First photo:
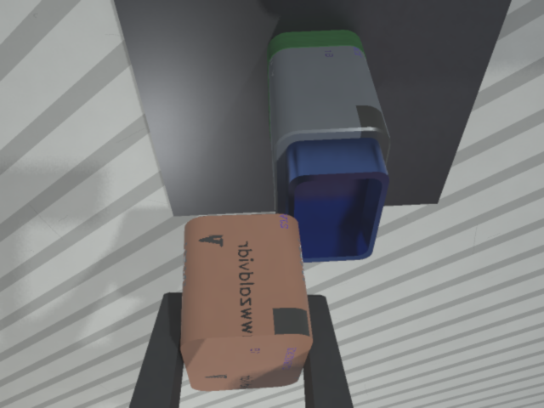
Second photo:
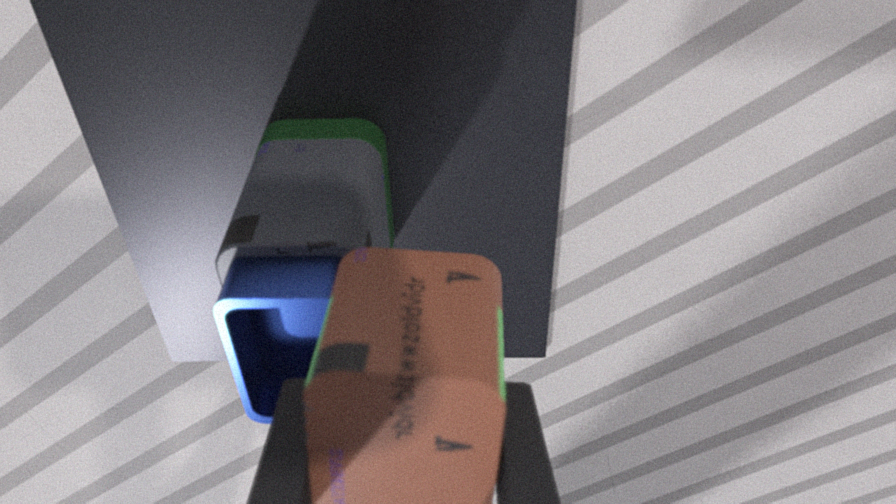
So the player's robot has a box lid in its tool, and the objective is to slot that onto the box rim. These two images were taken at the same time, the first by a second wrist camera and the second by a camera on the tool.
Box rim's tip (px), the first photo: (334, 222)
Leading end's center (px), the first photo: (241, 255)
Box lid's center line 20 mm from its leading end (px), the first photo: (244, 320)
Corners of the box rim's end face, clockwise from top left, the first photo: (288, 175), (391, 170), (371, 259), (288, 263)
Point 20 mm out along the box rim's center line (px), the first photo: (344, 283)
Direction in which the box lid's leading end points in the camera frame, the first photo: [-0.08, -0.82, 0.57]
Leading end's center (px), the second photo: (417, 340)
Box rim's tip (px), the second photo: (292, 366)
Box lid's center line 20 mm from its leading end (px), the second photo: (408, 416)
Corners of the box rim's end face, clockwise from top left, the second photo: (209, 299), (342, 298), (363, 423), (249, 424)
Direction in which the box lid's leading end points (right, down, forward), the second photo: [0.04, -0.56, 0.83]
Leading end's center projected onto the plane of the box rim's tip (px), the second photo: (418, 330)
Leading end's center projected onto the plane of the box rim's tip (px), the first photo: (241, 248)
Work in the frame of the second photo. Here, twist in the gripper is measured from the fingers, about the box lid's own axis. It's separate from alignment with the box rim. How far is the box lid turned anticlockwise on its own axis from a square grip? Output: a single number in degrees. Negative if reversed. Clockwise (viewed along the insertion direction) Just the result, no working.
0
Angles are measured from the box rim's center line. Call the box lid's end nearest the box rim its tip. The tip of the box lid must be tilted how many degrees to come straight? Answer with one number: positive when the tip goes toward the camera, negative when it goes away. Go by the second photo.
+5°
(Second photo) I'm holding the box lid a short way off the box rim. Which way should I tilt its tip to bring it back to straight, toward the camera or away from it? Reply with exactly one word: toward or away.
toward
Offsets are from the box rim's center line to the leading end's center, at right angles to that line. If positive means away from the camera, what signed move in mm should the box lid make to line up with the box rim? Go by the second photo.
+15.6 mm
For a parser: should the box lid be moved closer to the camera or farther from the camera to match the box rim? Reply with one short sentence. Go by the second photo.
It should be moved farther from the camera.
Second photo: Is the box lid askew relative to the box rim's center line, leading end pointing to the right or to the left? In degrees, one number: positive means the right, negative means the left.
3
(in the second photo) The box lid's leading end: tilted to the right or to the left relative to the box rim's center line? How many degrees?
3 deg right
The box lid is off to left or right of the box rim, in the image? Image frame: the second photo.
Right
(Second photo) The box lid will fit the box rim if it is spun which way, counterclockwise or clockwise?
counterclockwise
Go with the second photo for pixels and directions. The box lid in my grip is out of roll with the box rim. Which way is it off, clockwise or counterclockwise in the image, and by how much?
Clockwise, by 4°.
